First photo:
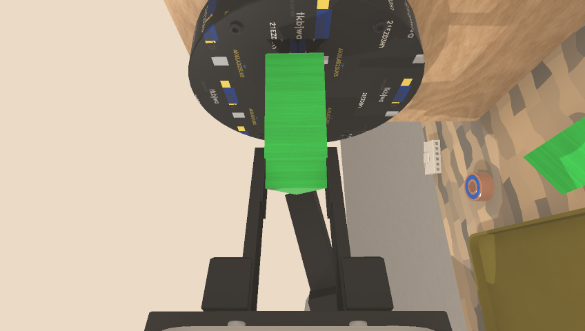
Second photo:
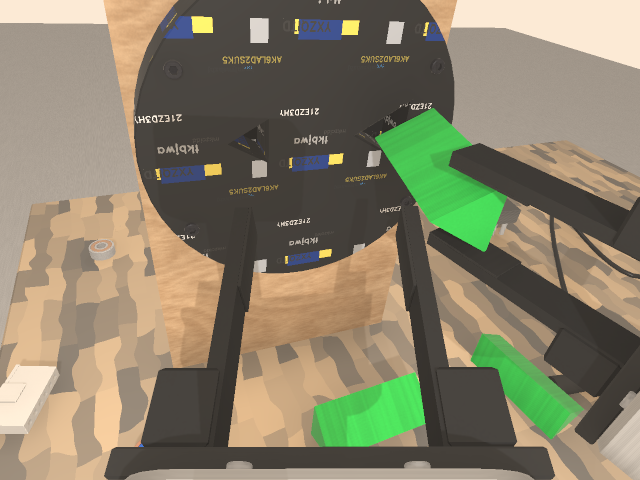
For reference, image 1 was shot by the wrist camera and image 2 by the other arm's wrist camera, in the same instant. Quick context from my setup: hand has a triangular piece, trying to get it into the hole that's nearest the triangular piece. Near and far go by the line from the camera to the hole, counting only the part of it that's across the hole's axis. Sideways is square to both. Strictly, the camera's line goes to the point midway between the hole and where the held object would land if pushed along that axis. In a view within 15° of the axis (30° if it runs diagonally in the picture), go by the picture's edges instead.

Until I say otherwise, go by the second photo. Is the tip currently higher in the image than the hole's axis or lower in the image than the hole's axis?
Higher

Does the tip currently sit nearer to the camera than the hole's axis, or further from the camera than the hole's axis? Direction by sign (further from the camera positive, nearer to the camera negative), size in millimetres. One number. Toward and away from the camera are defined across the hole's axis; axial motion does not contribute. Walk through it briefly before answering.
The second photo: tip at x=409, y=138, hole at x=389, y=133
The first photo: tip at x=294, y=62, hole at x=298, y=52
Let g be the gap along the axis, d the offset away from the second photo's camera, and s the offset downward in the second photo
s ≈ -4.0 mm
In the second photo it looks 8.2 mm out along the axis: 0.61 g + 0.8 d + 0.01 s = 8.2
In the first photo it looks 4.8 mm out along the axis: 0.73 g - 0.55 d + 0.41 s = 4.8
Solving: g = 10.5 mm, d = 2.3 mm
Answer: 2.3

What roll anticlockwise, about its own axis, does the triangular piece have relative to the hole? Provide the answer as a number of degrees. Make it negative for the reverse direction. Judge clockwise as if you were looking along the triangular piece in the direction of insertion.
0

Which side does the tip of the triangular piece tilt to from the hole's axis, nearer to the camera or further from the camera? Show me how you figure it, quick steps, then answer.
If it were straight, the triangular piece would be seen about 40° from end-on
It's seen about 32° from end-on
Its back end leans 40 - 32 = 8° nearer to the camera, so its tip points further from the camera
Answer: Further

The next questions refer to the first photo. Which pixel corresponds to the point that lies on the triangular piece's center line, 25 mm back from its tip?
x=295, y=107

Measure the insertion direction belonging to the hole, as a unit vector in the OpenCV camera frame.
[0.00, -0.93, 0.38]

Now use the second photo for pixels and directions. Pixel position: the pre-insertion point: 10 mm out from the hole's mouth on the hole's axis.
x=399, y=142

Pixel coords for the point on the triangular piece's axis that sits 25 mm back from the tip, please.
x=429, y=163

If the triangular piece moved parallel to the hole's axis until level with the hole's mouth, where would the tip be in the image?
x=398, y=128

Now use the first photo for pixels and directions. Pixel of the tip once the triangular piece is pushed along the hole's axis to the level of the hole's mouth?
x=294, y=46
